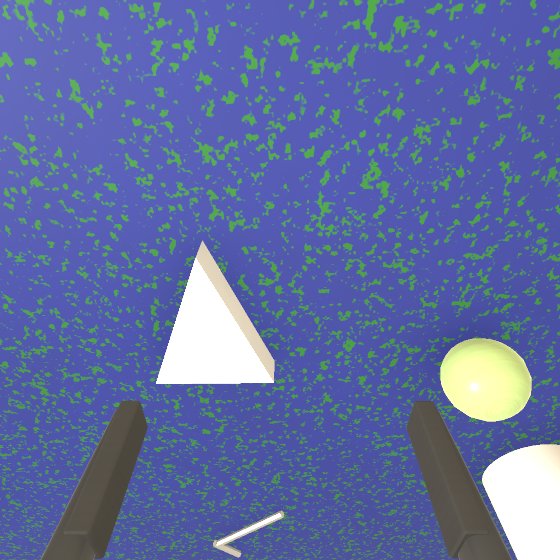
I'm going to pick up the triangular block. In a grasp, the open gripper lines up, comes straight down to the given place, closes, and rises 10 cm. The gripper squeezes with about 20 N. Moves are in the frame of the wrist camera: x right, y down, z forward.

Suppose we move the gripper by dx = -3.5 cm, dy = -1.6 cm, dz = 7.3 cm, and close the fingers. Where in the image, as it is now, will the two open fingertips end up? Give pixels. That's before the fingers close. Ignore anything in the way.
(129, 330) and (291, 331)

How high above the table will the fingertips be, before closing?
0.6 cm

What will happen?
It's held firmly, and lifts cleanly.
